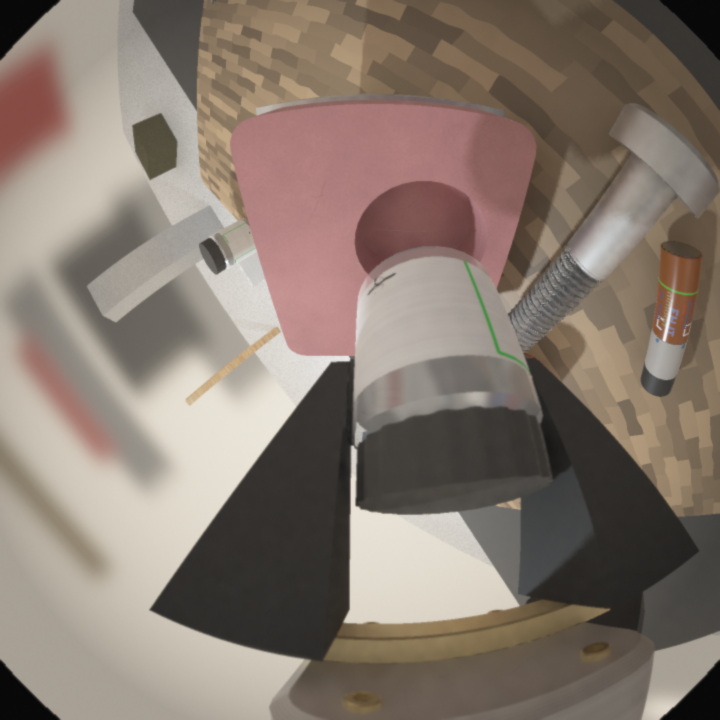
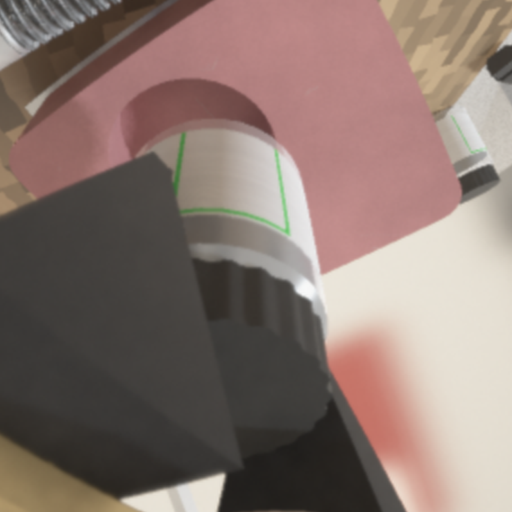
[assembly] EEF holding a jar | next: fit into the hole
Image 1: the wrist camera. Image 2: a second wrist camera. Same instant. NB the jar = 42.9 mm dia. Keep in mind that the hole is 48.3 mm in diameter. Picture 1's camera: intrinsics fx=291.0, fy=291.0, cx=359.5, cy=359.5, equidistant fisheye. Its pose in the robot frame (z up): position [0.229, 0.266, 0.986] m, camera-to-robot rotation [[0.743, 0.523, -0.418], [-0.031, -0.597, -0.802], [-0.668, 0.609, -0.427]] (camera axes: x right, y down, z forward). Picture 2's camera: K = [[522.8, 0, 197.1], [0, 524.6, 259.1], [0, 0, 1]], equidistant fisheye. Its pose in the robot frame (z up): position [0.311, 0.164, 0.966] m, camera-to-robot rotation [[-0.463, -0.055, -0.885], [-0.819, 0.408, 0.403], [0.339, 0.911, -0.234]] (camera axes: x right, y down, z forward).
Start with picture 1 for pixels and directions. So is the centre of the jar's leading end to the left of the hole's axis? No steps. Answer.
yes
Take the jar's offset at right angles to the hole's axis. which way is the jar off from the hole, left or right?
left
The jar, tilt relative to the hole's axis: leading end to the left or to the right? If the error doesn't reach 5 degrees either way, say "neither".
neither
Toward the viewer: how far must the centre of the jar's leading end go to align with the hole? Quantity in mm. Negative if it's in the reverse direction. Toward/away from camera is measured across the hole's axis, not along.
6.4
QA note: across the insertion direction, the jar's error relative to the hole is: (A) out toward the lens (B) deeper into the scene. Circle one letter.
B
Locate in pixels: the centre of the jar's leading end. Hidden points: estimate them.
[426, 301]
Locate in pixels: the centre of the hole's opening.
[422, 244]
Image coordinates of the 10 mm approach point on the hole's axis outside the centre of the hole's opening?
[426, 259]
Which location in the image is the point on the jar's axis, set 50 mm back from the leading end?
[451, 462]
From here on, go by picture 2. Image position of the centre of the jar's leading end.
[213, 194]
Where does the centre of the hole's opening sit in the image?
[192, 157]
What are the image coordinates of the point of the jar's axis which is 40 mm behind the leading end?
[208, 316]
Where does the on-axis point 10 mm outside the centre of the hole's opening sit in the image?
[190, 176]
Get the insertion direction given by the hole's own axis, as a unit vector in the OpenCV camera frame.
[0.04, -0.66, 0.75]
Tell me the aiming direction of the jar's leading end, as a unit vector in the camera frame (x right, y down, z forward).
[0.05, -0.66, 0.75]
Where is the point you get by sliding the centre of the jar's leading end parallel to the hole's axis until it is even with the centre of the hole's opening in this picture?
[215, 148]
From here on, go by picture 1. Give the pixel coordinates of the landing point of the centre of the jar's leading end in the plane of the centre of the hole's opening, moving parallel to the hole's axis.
[417, 260]
